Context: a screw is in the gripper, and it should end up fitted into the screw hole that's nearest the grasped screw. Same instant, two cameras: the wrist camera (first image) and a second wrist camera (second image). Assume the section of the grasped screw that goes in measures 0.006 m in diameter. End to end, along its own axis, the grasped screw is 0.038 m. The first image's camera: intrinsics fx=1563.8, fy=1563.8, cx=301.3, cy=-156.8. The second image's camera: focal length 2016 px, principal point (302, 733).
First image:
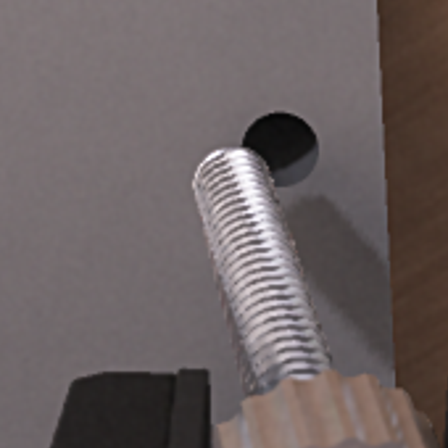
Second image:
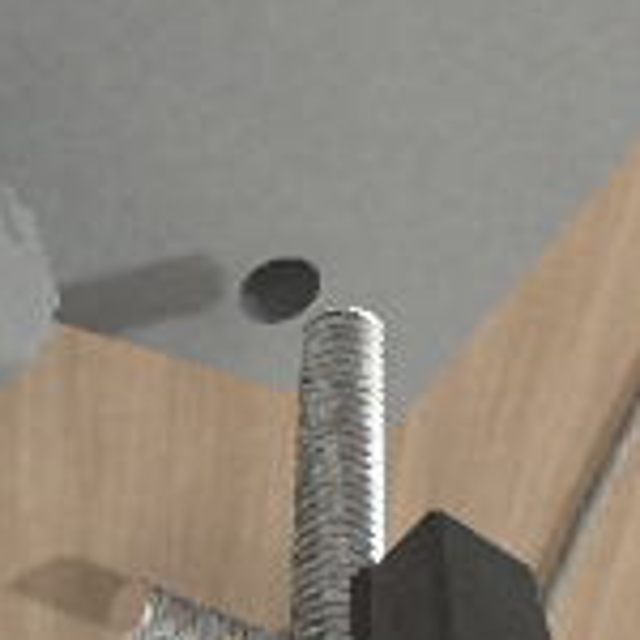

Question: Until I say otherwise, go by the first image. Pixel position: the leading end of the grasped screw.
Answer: (230, 178)
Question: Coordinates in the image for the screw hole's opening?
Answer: (280, 149)
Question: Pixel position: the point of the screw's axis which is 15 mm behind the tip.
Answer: (264, 296)
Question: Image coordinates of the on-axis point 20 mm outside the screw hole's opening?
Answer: (269, 240)
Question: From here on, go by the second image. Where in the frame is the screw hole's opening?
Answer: (279, 290)
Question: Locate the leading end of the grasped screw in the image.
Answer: (342, 331)
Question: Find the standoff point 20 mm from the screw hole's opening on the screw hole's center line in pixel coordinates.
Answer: (361, 489)
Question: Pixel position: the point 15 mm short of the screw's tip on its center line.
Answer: (338, 498)
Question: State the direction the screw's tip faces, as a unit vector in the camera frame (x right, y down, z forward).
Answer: [0.03, -0.84, 0.54]
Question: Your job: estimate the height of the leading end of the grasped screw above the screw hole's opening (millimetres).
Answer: 7.8
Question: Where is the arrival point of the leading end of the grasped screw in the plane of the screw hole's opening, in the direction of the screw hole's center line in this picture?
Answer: (310, 257)
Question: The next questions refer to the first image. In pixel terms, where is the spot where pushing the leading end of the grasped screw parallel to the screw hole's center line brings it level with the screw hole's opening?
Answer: (237, 146)
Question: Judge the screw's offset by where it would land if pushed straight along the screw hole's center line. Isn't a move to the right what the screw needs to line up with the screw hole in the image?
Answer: Yes
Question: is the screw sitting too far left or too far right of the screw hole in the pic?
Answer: too far left
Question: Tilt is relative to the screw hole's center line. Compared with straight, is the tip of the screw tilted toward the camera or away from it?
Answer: The tip is tilted 11° toward the camera.
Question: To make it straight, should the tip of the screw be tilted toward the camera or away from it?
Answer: The tip should be tilted 11° away from the camera.
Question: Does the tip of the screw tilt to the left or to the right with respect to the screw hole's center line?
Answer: Left
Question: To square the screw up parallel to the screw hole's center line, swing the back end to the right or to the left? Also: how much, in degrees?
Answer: 14° left
